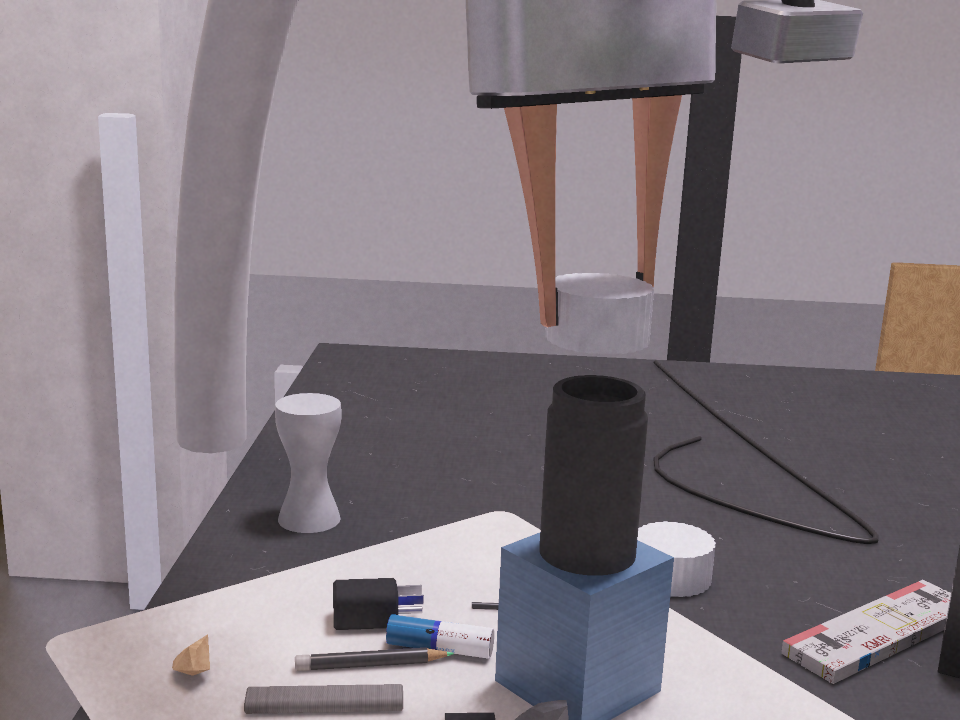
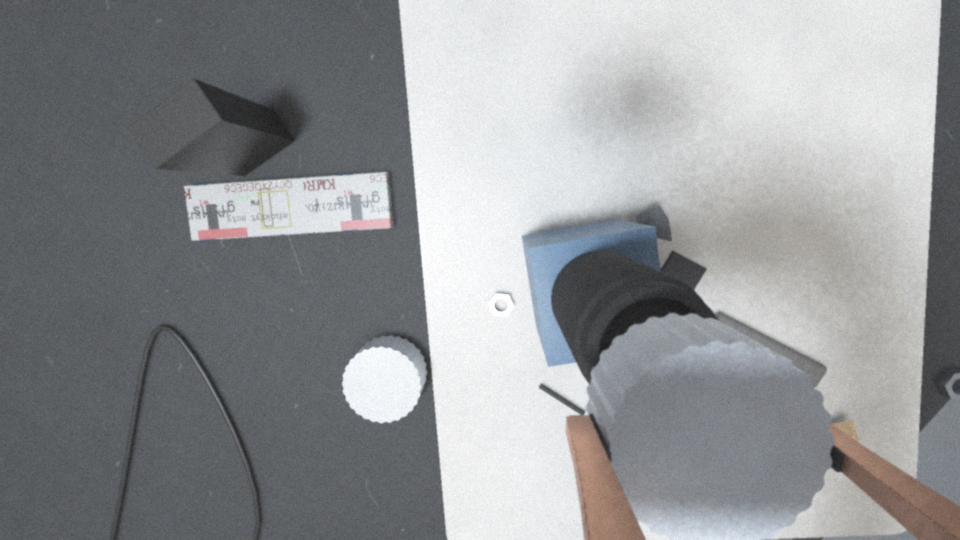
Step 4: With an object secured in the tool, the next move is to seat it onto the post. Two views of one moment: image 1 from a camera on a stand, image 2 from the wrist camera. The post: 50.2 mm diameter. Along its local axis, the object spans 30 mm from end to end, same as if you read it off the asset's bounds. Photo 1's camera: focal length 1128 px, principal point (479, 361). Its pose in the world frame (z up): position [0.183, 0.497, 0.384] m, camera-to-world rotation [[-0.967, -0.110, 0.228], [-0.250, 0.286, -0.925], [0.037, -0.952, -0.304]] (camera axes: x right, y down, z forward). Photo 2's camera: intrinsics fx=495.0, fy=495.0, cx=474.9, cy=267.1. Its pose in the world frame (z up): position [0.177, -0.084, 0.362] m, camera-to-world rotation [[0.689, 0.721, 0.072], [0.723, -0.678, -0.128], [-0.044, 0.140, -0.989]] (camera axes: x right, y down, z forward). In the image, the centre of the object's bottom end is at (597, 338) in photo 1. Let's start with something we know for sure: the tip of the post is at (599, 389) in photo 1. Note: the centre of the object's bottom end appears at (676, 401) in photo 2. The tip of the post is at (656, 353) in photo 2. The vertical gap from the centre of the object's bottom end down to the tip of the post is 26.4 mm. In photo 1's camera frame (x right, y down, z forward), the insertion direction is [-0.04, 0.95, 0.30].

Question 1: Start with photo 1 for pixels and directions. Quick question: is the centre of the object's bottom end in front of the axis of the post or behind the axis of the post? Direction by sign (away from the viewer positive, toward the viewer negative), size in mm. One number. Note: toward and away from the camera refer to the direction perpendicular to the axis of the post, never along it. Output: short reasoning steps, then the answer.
Photo 1: leading end at (597, 338), post at (599, 389)
Photo 2: leading end at (676, 401), post at (656, 353)
Let g be the gap along the axis, d the offset away from photo 1's camera, and s the offset to the right in photo 1
s ≈ -3.1 mm
In photo 1 it looks 27.1 mm out along the axis: 0.95 g + 0.32 d = 27.1
In photo 2 it looks 6.1 mm across the axis (down is positive): 1.0 d + 0.09 s = 6.1
Solving: g = 26.4 mm, d = 6.4 mm
So: 6.4
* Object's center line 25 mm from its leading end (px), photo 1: (600, 293)
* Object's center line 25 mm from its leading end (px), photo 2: (711, 439)
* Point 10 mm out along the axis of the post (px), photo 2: (665, 362)
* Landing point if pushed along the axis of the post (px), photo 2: (650, 371)
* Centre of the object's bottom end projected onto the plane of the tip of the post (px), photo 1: (593, 385)
